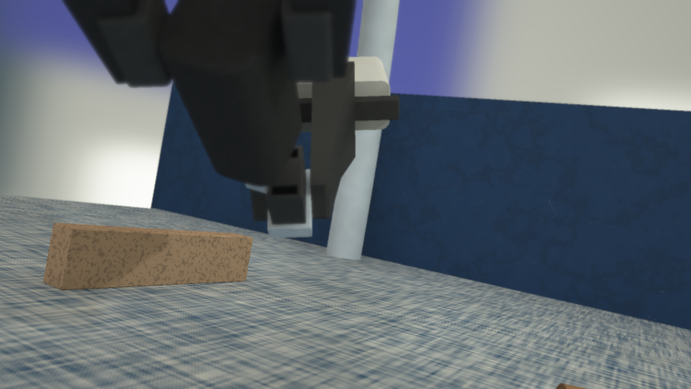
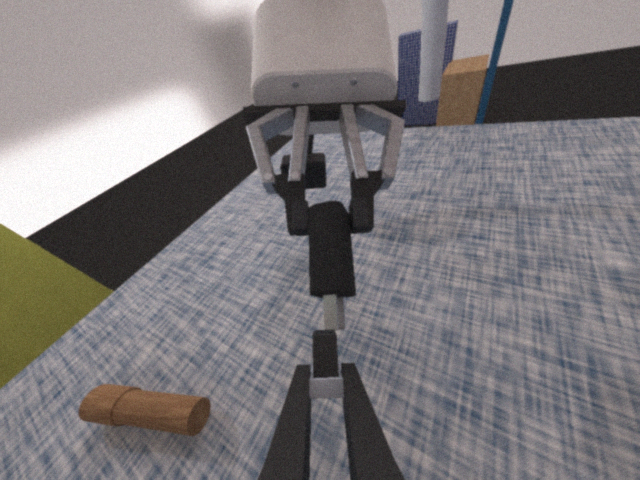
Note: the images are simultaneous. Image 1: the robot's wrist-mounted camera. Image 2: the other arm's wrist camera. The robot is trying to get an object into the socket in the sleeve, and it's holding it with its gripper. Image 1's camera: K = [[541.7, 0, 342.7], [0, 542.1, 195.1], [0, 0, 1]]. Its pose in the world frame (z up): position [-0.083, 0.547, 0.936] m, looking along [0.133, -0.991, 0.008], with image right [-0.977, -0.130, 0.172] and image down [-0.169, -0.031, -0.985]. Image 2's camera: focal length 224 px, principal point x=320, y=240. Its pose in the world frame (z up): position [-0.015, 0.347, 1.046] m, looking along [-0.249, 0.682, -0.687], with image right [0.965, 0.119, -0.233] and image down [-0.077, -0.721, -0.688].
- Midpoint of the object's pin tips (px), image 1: x=265, y=170
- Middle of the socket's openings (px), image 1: x=284, y=171
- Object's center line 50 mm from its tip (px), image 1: x=234, y=61
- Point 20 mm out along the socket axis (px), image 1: x=277, y=131
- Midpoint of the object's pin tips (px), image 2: x=335, y=329
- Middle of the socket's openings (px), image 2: x=324, y=331
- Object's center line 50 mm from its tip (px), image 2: x=330, y=233
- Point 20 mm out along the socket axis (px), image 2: x=322, y=289
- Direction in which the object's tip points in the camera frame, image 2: [0.03, 0.94, -0.35]
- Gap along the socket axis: 0.6 mm
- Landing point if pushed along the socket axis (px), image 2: x=335, y=331
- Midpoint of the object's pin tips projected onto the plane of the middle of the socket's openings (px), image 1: x=266, y=171
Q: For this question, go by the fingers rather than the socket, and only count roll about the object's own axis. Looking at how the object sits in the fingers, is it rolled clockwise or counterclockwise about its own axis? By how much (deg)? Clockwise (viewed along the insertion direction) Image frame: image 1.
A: Clockwise, 20.2°
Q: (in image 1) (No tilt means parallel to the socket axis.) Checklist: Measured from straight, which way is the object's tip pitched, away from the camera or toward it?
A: The tip is pitched 3.6° away from the camera.
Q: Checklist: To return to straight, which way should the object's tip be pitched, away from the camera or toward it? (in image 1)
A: The tip should be pitched 3.6° toward the camera.
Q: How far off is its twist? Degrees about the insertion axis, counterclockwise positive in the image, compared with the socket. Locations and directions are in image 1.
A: -20.2
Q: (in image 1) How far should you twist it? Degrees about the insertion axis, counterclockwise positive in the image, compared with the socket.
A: +20.2
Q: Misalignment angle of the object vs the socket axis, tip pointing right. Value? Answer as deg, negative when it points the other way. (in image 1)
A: 0.8
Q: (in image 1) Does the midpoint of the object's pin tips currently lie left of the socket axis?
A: Yes
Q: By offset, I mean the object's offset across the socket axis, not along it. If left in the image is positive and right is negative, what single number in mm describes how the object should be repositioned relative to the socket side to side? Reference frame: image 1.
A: -5.4 mm
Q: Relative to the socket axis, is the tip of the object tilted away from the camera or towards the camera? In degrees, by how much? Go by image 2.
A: Towards, 3.7°
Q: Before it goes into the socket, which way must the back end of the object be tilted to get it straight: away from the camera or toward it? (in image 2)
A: The back end must be tilted 3.7° toward the camera.
